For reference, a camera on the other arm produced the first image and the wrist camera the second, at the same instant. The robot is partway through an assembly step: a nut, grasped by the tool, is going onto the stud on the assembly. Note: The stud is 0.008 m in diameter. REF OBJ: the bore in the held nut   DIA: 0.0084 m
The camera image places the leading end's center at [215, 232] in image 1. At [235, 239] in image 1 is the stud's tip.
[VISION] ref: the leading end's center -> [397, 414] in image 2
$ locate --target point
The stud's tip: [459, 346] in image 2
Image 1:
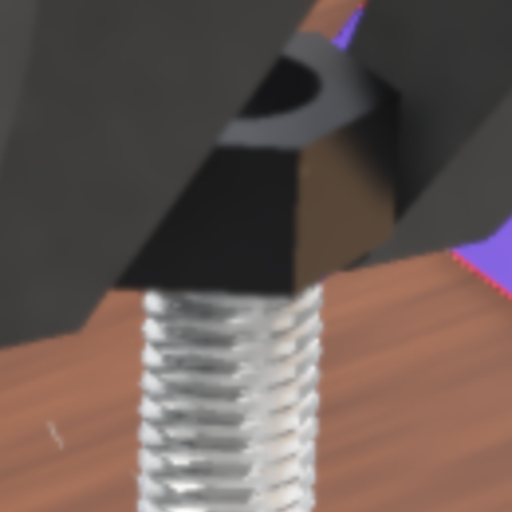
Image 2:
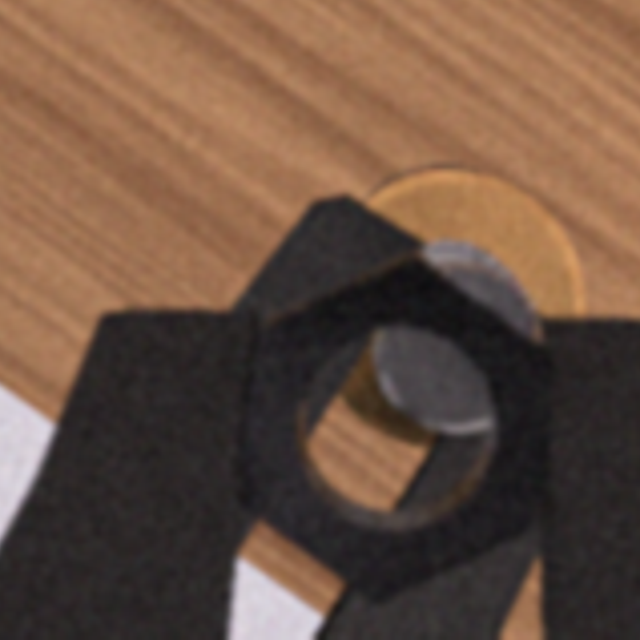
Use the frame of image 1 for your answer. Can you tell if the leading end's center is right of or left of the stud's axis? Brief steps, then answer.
Leading end at [215, 232], stud at [235, 239]
Gap along the axis ≈ 2.1 mm
Pushed straight on, it lands at [213, 277]
Its miss has a component of 20.4 px left
Scale that way ≈ 23.49 px/mm
Offset = 20.4 / 23.49 = 0.9 mm
Answer: left
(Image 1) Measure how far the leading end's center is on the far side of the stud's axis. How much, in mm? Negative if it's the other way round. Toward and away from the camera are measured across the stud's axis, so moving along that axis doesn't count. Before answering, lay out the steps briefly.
Leading end at [215, 232], stud at [235, 239]
Gap along the axis ≈ 2.1 mm
Pushed straight on, it lands at [213, 277]
Its miss has a component of 39.1 px towards the camera
Scale that way ≈ 10.07 px/mm
Offset = 39.1 / 10.07 = 3.9 mm
Answer: -3.9
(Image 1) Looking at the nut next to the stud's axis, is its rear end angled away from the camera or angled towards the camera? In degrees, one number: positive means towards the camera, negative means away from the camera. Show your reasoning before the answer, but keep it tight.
If it were straight, the nut would be seen about 65° from end-on
It's seen about 65° from end-on
Its rear end leans 65 - 65 = 0°
Answer: 0
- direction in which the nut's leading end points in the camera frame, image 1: [-0.07, 0.92, 0.38]
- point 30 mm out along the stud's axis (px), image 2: [473, 400]
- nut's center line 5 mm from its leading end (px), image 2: [397, 424]
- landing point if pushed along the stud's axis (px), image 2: [397, 410]
